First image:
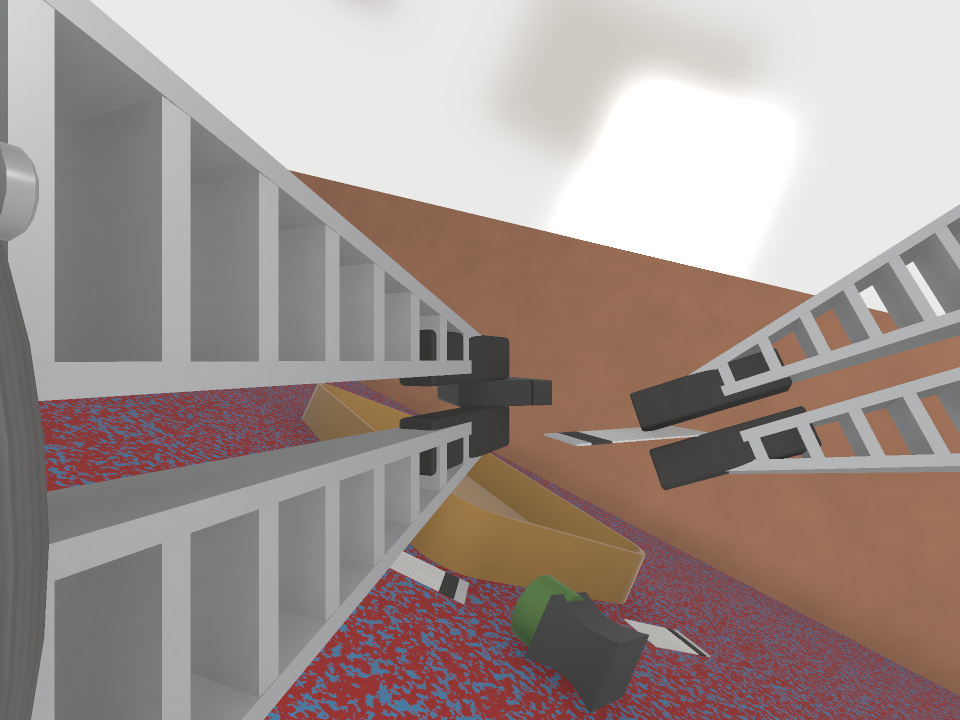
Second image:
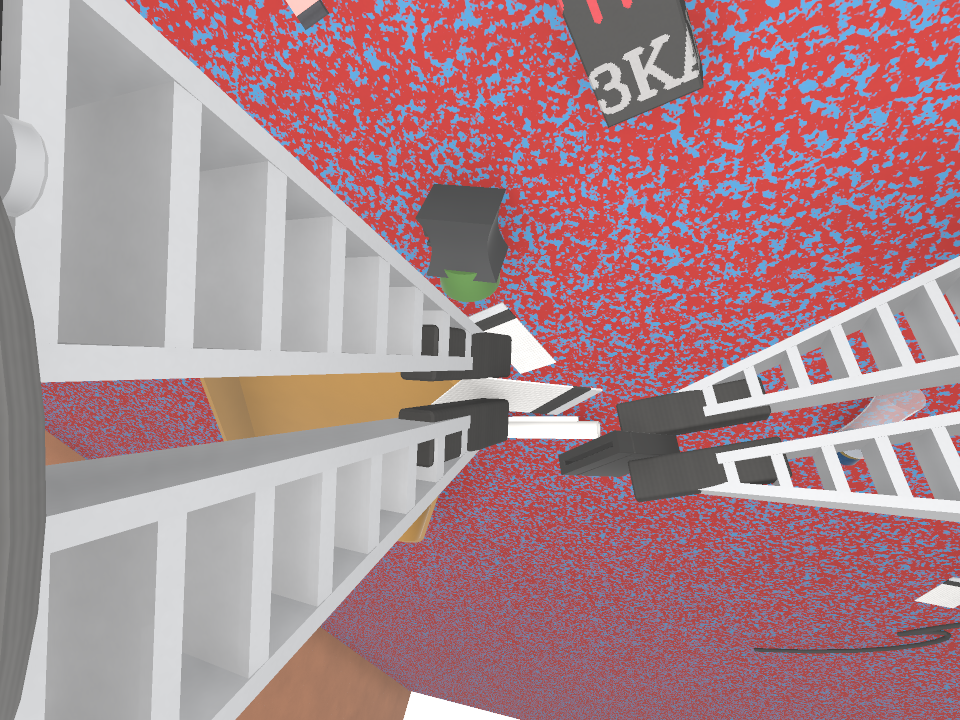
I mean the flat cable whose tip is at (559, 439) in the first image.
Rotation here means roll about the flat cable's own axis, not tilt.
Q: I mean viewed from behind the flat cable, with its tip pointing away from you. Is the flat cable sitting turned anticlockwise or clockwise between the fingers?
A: Anticlockwise
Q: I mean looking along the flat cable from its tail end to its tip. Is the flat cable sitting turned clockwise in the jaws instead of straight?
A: No
